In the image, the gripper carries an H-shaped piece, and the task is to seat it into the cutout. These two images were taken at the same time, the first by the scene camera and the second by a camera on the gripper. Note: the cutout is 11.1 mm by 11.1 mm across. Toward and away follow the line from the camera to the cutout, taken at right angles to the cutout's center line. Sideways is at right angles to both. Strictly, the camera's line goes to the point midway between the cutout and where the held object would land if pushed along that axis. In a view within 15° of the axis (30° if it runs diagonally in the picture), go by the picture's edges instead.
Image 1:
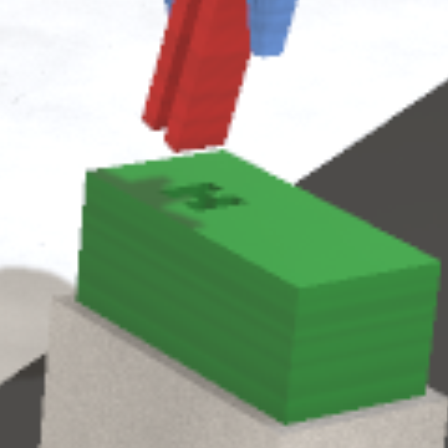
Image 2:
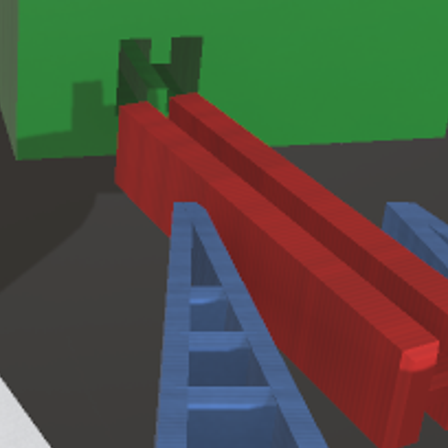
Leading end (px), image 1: (182, 135)
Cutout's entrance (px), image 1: (203, 196)
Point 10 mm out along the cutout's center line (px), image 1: (208, 141)
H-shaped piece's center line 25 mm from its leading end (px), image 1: (216, 10)
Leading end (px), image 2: (152, 135)
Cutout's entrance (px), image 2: (158, 76)
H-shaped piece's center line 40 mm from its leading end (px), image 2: (376, 329)
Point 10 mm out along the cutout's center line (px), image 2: (180, 110)
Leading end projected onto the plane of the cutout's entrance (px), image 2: (131, 98)
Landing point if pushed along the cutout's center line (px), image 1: (176, 192)
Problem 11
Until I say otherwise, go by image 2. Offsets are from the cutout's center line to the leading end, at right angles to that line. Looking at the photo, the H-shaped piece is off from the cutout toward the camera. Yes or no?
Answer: No
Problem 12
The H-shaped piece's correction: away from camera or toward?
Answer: Toward the camera.
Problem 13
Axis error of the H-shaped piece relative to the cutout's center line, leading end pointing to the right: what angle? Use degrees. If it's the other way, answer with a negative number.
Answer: -13
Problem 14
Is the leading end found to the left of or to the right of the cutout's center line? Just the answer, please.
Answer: Left
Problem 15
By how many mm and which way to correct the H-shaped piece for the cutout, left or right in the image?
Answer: 4.6 mm right
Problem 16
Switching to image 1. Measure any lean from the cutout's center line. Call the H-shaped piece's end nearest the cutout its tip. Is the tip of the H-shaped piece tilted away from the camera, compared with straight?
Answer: Yes
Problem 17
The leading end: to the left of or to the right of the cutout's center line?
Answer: Left
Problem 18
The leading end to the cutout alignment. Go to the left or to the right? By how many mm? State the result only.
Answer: Right, 4.6 mm
